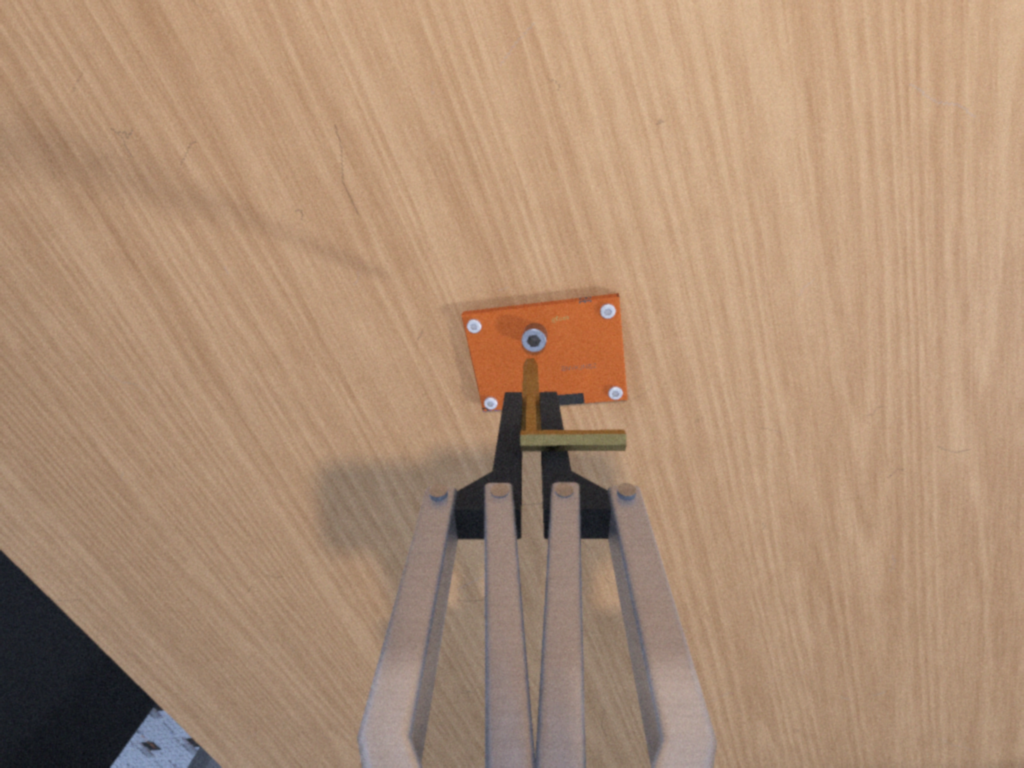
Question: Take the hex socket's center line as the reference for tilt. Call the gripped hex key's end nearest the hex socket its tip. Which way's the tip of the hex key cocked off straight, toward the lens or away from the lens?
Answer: Away
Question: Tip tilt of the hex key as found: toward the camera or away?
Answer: As found, the tip is tilted 10° away from the camera.
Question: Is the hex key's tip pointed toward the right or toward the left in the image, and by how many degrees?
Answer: Toward the left, 4°
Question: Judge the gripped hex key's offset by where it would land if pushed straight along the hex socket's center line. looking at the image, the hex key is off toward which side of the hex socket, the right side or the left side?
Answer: the right side
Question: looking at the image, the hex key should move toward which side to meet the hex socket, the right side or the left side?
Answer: the left side
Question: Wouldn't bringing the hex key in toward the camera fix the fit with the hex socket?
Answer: No
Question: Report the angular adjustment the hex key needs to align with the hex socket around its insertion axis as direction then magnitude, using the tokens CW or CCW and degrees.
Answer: CCW 8
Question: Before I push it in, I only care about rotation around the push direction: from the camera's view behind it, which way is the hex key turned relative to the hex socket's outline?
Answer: Clockwise
